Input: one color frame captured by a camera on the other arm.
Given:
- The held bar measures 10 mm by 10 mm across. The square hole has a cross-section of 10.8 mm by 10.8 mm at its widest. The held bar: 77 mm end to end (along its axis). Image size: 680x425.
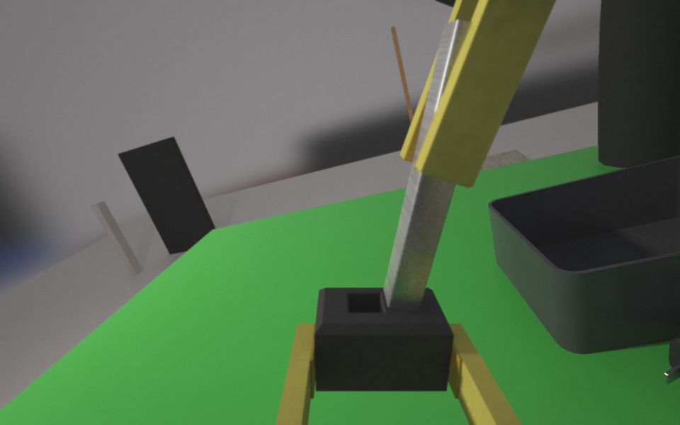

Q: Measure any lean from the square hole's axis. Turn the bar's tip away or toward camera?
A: toward

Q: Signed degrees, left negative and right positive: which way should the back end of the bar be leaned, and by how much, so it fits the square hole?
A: -8°

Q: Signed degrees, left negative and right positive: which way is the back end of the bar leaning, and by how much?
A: +8°

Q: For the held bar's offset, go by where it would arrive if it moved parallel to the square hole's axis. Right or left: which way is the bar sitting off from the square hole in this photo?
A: right

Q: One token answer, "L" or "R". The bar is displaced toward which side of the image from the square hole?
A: R
